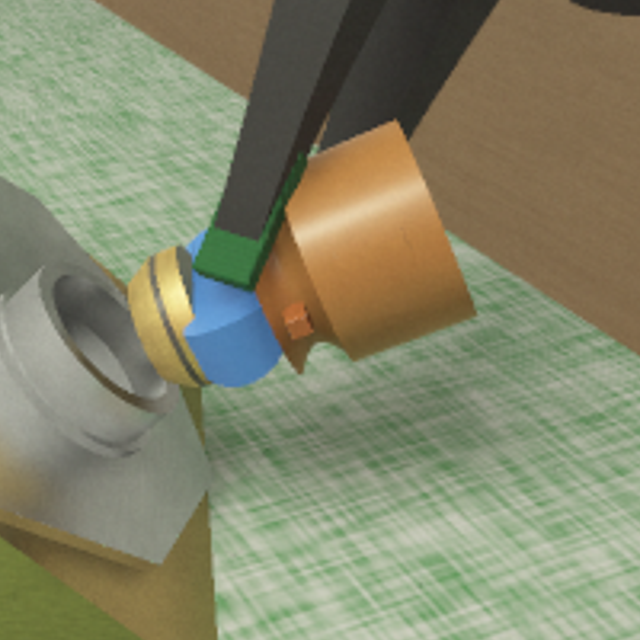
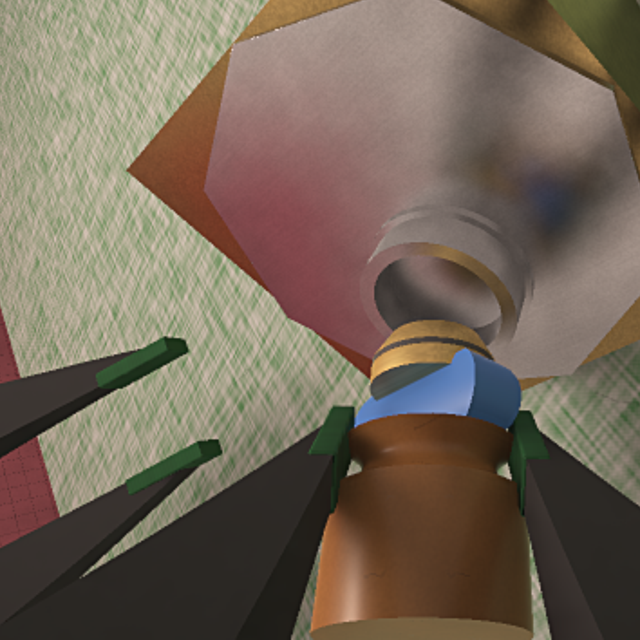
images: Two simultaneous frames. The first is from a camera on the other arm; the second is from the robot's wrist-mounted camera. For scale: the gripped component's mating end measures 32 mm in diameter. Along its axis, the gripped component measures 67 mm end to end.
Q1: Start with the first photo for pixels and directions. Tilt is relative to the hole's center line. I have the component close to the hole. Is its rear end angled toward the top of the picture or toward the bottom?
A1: Bottom
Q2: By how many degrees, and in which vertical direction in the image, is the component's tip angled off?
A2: 18.9° up
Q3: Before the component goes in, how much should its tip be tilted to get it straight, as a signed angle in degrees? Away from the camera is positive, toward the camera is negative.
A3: +7.7°
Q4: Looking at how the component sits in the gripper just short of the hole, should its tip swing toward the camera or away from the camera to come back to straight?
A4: Its tip should swing 7.7° away from the camera.
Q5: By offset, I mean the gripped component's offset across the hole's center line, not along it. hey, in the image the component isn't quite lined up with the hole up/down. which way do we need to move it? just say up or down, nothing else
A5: up
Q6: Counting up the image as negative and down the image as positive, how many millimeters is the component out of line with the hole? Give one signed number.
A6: +5.4 mm
